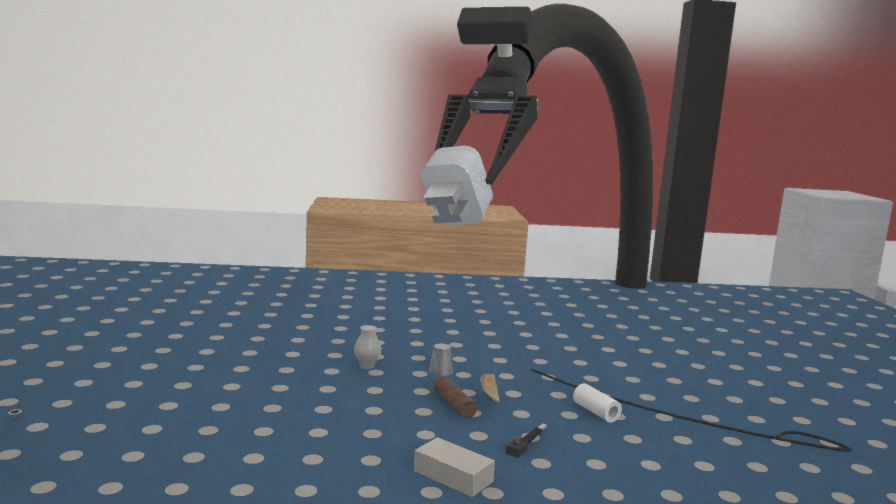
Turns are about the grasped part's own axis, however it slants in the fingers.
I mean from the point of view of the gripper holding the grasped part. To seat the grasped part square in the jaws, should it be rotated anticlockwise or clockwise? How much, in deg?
11.5° anticlockwise
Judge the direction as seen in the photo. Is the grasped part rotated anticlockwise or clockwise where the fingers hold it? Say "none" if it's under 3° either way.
Anticlockwise
